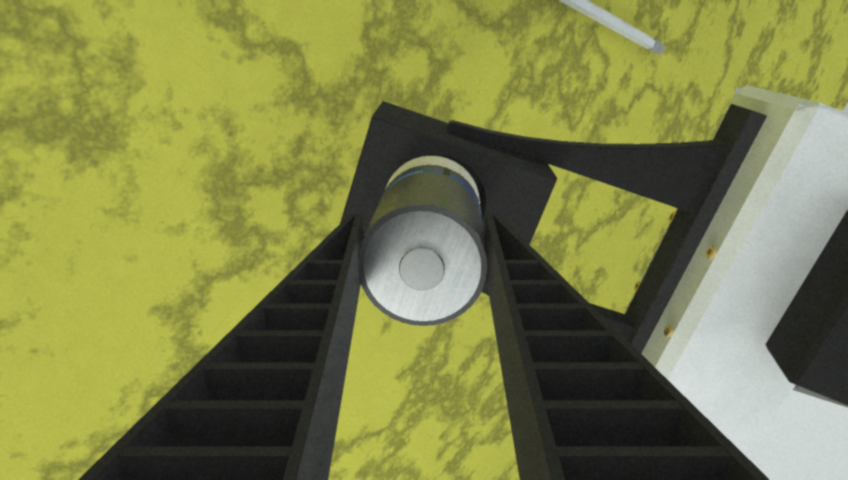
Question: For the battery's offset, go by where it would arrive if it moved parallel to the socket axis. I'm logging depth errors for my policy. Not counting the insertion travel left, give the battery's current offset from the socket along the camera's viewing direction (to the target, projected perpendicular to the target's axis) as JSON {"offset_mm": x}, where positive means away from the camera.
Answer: {"offset_mm": -2.6}

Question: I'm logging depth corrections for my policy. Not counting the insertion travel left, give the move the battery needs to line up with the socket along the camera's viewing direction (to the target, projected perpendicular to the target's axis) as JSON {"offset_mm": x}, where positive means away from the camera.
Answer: {"offset_mm": 2.6}

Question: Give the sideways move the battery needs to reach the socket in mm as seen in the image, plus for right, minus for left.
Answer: +2.2 mm

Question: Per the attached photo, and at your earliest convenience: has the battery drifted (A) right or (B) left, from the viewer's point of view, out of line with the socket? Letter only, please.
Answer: B
